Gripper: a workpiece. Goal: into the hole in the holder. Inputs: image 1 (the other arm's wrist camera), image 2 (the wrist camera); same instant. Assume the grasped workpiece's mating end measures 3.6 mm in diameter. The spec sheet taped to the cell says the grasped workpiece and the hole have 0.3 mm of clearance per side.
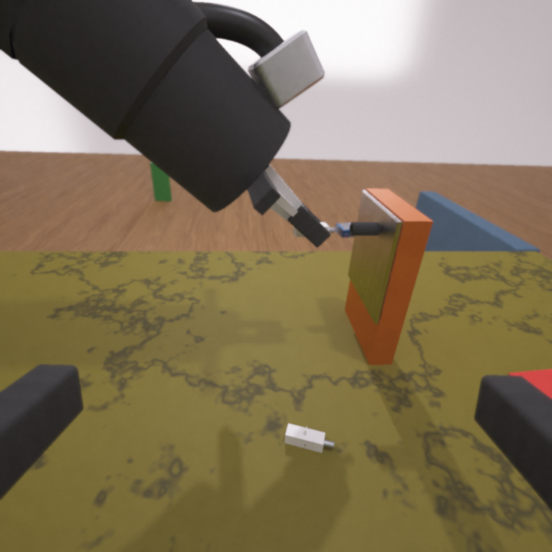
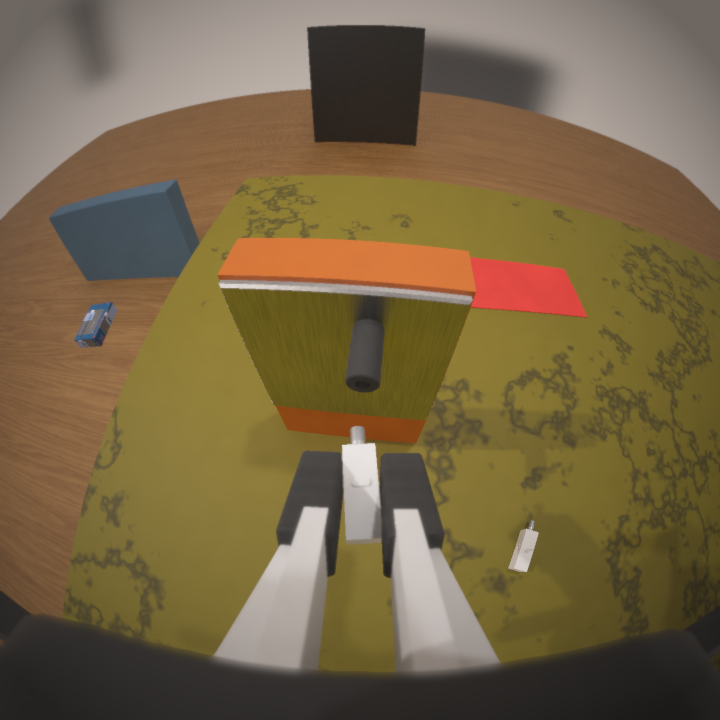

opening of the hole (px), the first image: (351, 228)
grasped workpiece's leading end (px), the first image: (333, 230)
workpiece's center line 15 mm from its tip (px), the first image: (313, 229)
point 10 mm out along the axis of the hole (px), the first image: (337, 228)
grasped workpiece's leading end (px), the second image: (357, 429)
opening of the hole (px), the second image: (362, 384)
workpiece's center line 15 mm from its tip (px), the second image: (360, 486)
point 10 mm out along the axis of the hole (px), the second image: (358, 419)
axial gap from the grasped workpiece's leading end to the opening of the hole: 12 mm
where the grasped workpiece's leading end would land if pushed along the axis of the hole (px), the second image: (362, 386)
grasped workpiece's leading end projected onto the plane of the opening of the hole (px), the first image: (351, 230)
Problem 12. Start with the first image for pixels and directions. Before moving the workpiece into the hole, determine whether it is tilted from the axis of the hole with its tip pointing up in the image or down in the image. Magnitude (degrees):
1° down
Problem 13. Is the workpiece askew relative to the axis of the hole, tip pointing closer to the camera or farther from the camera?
farther
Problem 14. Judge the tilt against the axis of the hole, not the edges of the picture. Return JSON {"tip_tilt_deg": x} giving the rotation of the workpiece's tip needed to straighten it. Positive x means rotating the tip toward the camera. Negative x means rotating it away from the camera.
{"tip_tilt_deg": 10}
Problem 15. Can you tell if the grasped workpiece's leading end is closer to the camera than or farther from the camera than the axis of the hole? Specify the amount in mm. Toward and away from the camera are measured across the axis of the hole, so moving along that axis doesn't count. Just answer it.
0 mm
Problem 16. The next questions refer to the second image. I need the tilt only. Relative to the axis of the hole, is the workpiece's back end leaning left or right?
right
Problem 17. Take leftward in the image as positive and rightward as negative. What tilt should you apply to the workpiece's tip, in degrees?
-9°
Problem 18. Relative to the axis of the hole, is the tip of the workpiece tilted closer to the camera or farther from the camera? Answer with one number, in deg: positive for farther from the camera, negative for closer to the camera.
5
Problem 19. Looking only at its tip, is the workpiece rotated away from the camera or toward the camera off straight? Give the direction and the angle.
Away from the camera, 5°
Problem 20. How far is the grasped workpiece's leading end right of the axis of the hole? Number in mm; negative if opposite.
0
